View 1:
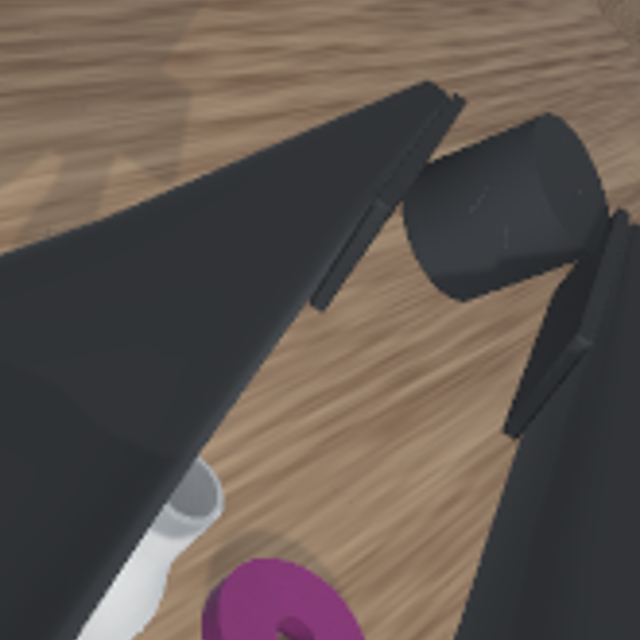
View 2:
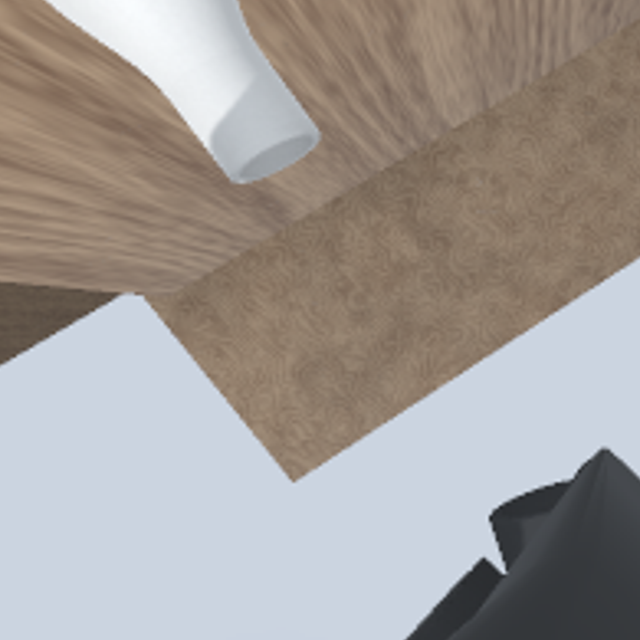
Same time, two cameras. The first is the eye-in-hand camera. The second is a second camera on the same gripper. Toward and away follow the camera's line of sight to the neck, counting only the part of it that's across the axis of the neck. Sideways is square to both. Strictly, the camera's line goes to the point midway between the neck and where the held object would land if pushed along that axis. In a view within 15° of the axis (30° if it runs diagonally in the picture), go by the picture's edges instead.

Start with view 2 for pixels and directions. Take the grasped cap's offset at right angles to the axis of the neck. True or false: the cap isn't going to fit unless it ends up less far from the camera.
True
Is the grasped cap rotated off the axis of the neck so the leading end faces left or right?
right
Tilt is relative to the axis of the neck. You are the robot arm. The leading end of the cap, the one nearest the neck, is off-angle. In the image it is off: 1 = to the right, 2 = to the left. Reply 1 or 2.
1
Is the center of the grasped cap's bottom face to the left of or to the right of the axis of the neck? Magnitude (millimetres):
1.8 mm right
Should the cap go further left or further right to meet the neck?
left
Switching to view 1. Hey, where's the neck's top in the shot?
[186, 484]
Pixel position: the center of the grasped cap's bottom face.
[442, 234]
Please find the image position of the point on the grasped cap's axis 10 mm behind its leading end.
[507, 208]
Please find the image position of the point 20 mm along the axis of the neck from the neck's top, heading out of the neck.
[254, 420]
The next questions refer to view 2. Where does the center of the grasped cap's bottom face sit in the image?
[546, 498]
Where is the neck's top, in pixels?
[277, 158]
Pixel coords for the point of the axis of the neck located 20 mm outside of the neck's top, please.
[366, 276]
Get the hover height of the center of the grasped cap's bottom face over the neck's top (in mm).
62.5
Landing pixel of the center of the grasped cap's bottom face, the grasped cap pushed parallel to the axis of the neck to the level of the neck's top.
[292, 157]
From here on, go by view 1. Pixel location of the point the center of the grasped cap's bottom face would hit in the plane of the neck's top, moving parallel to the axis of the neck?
[195, 469]
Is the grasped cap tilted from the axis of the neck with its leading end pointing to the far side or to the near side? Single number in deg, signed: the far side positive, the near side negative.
-0.2
